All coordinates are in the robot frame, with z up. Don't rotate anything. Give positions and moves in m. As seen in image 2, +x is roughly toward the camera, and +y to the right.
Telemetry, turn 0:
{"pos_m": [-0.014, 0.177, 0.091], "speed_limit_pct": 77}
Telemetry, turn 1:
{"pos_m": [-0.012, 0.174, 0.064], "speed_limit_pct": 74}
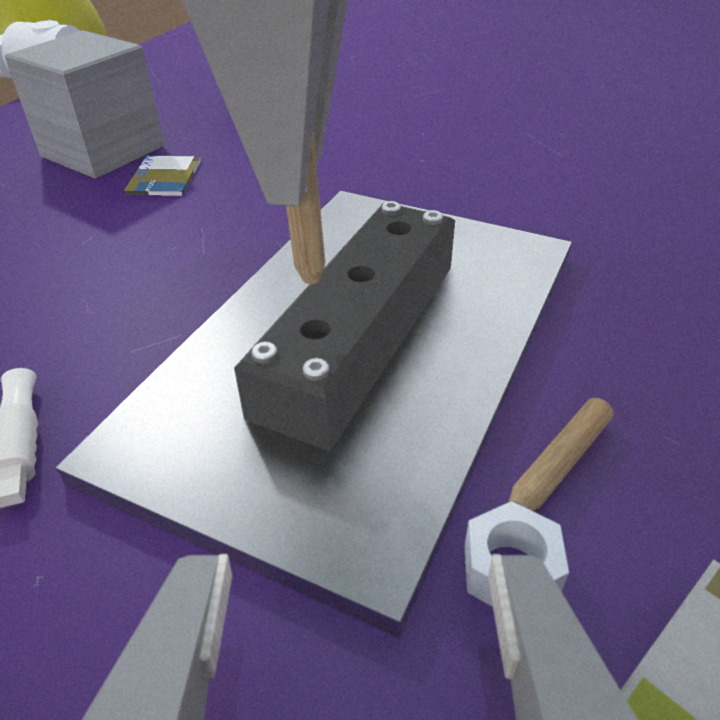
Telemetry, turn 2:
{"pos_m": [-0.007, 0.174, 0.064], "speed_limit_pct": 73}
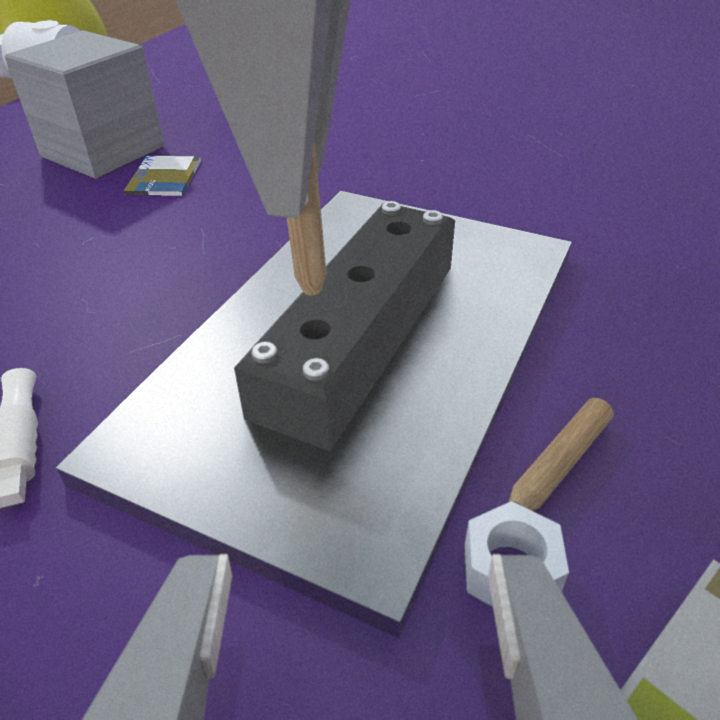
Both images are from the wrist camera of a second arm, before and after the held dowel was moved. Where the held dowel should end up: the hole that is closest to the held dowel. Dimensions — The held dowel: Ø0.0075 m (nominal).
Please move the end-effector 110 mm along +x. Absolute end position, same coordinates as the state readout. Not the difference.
[0.103, 0.174, 0.064]

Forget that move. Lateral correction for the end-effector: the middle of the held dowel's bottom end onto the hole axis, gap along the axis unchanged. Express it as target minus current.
[0.000, 0.000, 0.000]
